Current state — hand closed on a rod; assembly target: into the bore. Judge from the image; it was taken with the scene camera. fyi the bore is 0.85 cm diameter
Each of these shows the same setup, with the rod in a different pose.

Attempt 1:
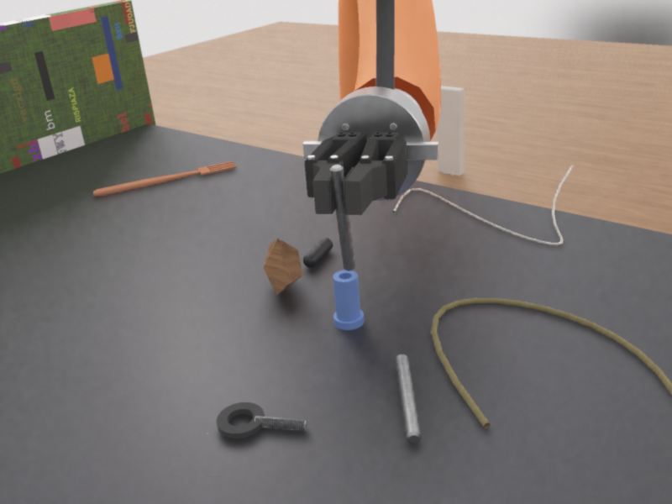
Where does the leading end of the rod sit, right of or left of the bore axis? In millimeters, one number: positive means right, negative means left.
3.2

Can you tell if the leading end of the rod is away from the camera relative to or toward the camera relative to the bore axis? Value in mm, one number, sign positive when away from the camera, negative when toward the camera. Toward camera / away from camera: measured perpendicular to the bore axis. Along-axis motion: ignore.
-1.6

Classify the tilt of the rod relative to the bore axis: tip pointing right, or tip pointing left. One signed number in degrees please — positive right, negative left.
2

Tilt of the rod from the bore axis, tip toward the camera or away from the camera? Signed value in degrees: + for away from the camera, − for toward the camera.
3
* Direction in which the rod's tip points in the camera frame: [0.12, 0.86, 0.49]

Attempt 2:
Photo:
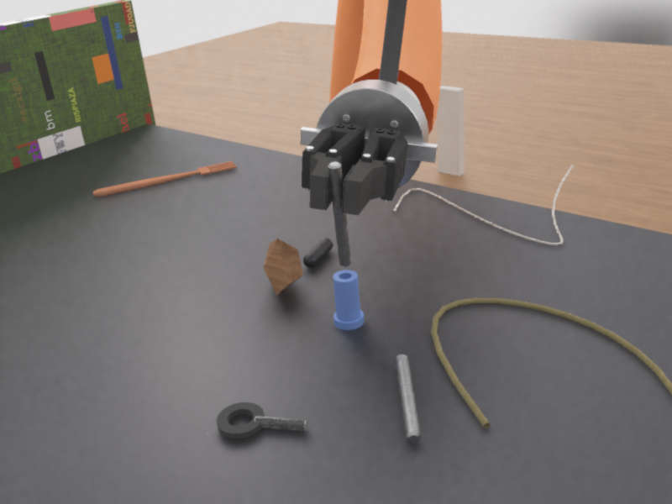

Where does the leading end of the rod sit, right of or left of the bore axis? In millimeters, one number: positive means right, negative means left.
0.7

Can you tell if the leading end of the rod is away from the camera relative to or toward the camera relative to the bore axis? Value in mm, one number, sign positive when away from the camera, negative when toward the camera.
-1.2

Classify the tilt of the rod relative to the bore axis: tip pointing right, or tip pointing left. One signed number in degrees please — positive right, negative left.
1

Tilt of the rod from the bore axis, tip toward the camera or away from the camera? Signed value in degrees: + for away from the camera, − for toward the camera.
6
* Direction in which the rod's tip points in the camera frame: [0.10, 0.84, 0.53]

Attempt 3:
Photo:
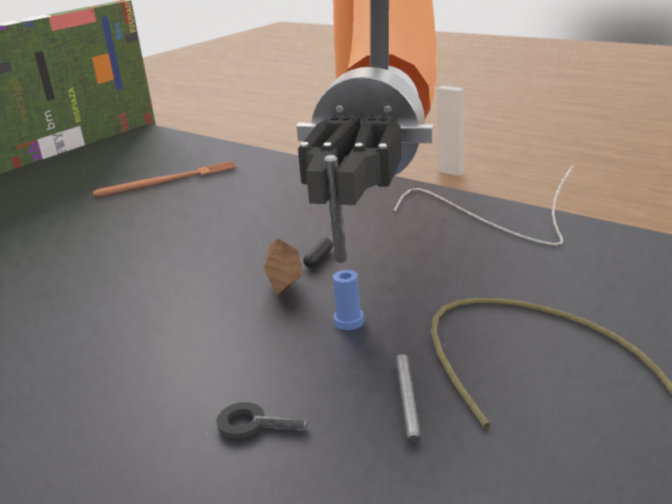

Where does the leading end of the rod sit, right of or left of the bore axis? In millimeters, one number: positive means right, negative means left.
-1.7

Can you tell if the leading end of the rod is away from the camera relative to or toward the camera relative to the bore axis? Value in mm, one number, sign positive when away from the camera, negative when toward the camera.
-0.2

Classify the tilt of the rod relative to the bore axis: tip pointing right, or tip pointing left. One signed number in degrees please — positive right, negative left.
1

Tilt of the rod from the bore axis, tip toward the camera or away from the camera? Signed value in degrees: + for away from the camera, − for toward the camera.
2
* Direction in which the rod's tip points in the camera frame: [0.09, 0.87, 0.48]

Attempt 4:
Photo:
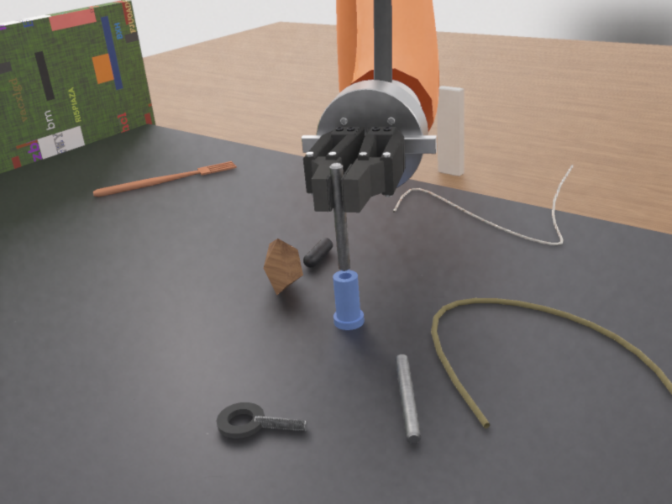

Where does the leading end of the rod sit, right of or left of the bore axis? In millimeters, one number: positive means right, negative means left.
0.0

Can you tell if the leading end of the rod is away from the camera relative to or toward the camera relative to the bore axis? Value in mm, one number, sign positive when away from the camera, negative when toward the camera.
0.0

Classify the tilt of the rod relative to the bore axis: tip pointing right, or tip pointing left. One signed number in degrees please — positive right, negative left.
0

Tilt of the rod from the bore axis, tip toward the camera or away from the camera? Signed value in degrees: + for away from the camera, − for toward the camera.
0
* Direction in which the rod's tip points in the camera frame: [0.08, 0.89, 0.45]

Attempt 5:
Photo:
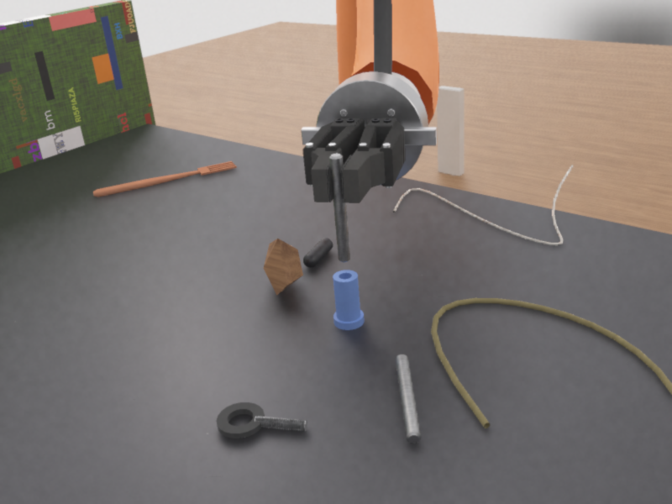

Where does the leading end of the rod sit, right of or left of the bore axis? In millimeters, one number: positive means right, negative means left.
0.3

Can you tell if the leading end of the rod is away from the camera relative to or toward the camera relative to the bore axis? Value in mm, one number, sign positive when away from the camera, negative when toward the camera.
1.4

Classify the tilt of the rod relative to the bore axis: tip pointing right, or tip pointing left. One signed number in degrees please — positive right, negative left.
0

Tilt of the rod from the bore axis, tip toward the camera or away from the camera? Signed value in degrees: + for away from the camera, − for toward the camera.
0
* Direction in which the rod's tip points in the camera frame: [0.08, 0.89, 0.45]

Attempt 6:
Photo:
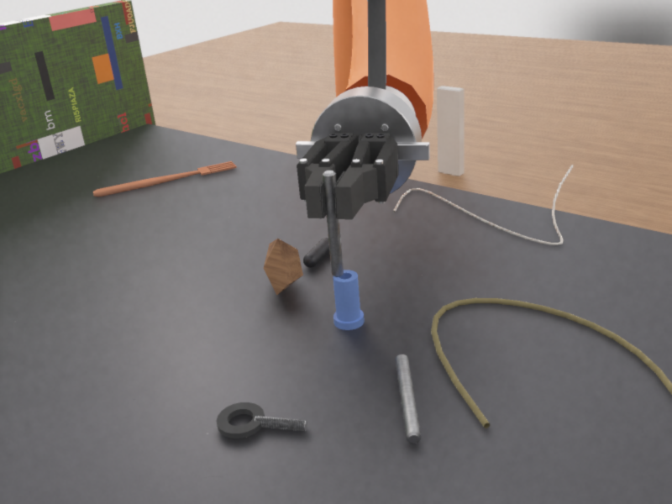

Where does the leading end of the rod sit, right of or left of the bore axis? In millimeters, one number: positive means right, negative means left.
-4.7

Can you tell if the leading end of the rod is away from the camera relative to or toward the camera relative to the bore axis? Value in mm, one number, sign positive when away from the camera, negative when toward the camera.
1.7

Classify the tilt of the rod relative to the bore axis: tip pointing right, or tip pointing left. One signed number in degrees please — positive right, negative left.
0

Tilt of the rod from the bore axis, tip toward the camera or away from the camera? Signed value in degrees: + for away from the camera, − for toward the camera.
0
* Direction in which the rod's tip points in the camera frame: [0.08, 0.89, 0.45]

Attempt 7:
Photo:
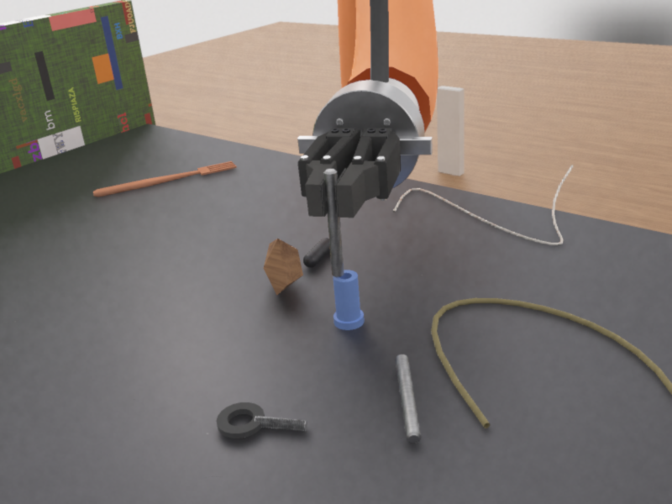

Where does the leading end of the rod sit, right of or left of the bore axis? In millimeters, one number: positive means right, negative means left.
-4.5

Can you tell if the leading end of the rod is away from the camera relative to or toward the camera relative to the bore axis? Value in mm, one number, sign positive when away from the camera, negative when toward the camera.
-1.8

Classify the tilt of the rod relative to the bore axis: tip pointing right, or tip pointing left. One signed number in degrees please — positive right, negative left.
-1

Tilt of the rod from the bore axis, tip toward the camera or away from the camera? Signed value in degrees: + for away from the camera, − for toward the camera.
-2
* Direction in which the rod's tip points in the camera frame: [0.07, 0.91, 0.42]

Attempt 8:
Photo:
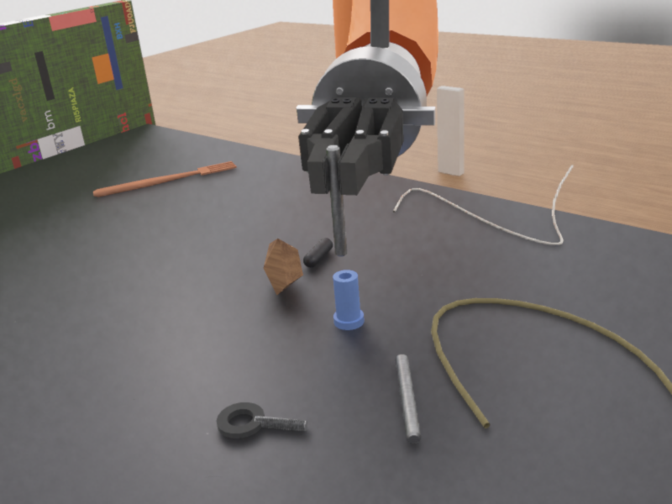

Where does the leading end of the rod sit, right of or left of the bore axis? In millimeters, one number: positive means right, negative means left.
-1.4

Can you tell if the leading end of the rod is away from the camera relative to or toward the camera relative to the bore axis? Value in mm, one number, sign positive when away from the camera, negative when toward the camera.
-4.4

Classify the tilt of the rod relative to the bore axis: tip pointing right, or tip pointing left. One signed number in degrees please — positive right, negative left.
0

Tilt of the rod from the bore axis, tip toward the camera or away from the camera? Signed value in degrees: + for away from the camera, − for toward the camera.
0
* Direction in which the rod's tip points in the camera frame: [0.07, 0.89, 0.45]
